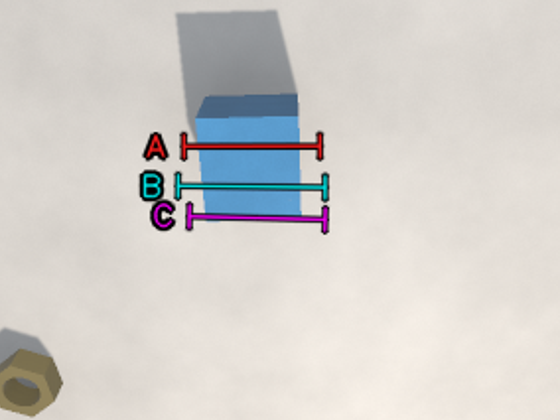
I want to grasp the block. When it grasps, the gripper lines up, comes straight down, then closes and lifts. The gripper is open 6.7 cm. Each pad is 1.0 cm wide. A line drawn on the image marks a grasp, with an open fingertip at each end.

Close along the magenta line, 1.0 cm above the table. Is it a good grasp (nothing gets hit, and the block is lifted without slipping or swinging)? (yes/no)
no
